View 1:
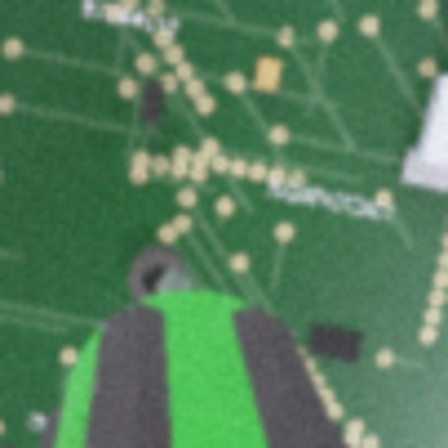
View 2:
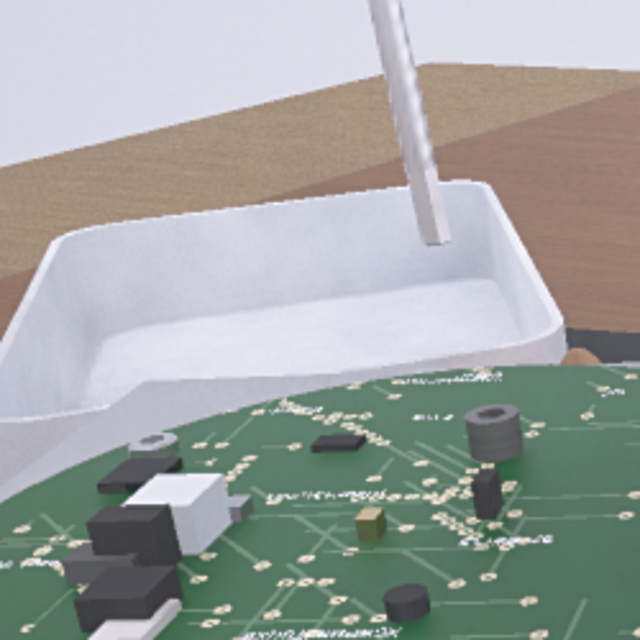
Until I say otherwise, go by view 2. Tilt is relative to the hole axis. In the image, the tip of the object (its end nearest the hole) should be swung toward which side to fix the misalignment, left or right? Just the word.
left
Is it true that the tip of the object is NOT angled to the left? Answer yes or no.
yes
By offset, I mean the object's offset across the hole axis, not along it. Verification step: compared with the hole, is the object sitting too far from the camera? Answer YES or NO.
NO
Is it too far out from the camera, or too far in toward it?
Too far in toward the camera, 3.1 mm.
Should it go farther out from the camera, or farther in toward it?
Farther out from the camera, 3.1 mm.
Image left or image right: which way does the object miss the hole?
Image left
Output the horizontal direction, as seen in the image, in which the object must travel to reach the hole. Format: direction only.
right
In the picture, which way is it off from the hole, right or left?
left
